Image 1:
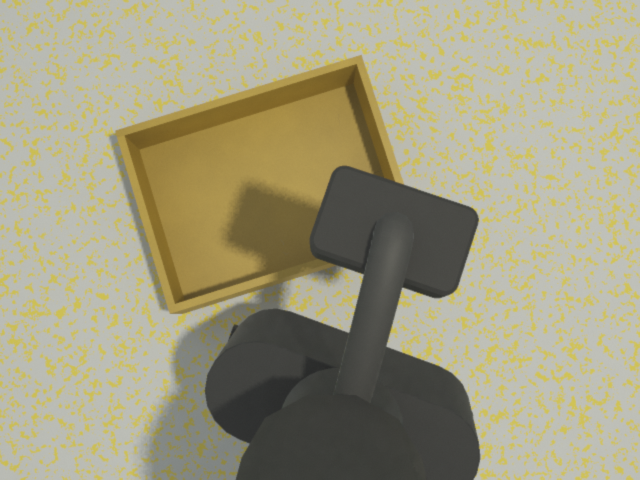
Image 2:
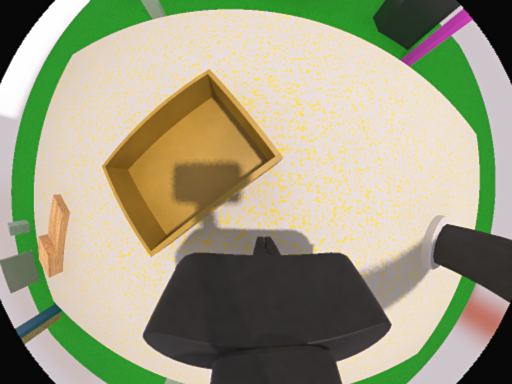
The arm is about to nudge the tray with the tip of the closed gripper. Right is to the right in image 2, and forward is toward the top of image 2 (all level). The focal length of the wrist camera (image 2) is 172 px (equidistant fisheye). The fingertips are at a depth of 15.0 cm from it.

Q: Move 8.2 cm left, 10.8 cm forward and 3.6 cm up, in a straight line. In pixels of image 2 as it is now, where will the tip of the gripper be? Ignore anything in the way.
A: [161, 109]

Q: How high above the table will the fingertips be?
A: 4.8 cm

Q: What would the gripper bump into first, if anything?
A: The tray
